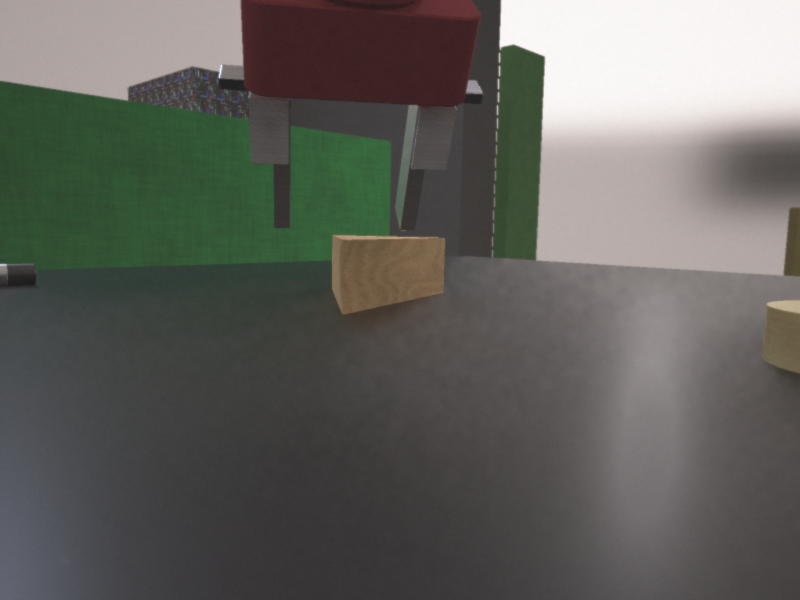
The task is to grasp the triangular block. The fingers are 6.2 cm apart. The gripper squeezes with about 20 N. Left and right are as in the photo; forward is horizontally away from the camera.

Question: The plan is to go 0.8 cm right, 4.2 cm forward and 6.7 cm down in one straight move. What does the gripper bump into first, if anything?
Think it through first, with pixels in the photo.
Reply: Path of the gripper's tip: [344, 218] to [361, 322]
Height above the table: 4.7 cm to -1.9 cm
After 0.6 cm, a finger hits the triangular block at [337, 237].
Answer: The triangular block
